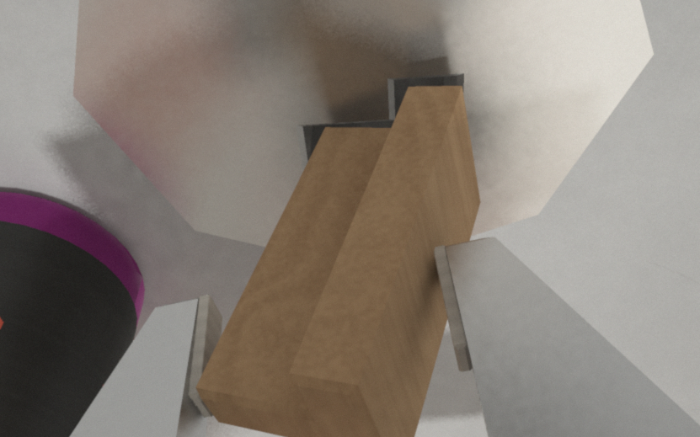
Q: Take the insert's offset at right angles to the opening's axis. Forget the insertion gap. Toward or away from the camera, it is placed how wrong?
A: Too much toward the camera
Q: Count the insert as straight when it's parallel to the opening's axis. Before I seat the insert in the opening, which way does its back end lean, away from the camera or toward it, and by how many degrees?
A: Away from the camera, by 4 degrees.
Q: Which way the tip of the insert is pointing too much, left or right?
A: It points too much to the right.
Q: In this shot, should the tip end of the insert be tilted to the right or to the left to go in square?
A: It should be tilted to the left.
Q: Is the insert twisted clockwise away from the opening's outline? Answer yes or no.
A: No
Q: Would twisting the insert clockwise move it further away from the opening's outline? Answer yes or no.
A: No
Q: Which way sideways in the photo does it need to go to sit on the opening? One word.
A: left
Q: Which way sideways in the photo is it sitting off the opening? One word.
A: right
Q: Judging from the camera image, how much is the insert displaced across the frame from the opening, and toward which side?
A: 3.3 mm toward the right
